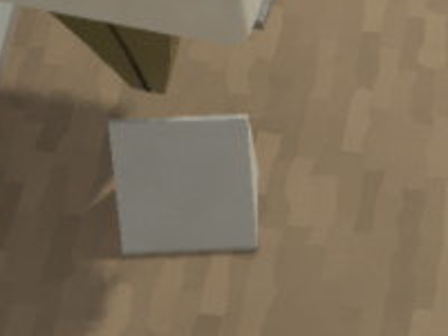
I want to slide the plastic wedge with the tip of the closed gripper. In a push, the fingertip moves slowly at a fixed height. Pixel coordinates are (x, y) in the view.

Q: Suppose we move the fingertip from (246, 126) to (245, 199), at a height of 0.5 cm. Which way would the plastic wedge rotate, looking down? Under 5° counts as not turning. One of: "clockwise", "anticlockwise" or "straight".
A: clockwise
